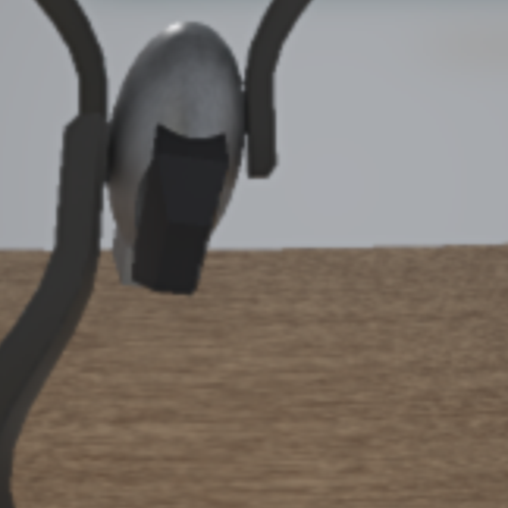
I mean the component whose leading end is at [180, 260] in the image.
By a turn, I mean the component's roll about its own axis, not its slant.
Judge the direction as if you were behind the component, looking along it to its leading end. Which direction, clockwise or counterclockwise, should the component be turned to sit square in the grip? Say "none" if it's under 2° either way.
clockwise
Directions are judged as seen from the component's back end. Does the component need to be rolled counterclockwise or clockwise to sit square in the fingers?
clockwise
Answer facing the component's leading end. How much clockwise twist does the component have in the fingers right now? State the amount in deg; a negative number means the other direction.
11.6
